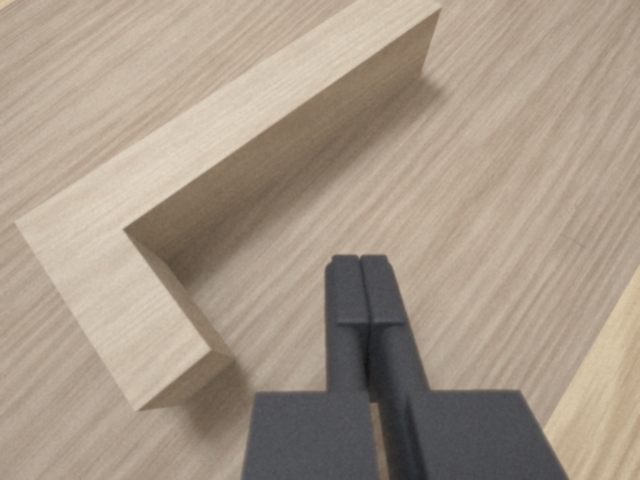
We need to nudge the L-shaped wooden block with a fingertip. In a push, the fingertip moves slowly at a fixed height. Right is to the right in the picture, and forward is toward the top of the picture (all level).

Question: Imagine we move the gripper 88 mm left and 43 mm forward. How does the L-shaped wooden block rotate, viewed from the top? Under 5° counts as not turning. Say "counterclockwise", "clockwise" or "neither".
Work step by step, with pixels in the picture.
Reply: The push goes from (357, 292) to (66, 155).
In the picture, it goes mostly left.
The center of mass is at (239, 168). Projected to the push's height, it's at (237, 163).
The push's line passes below the center of mass.
Pushing left, below the center of mass, turns it clockwise.
Answer: clockwise

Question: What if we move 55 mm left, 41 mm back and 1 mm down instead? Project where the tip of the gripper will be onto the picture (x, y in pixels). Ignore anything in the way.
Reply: (128, 464)

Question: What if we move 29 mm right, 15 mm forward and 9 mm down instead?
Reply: (448, 252)
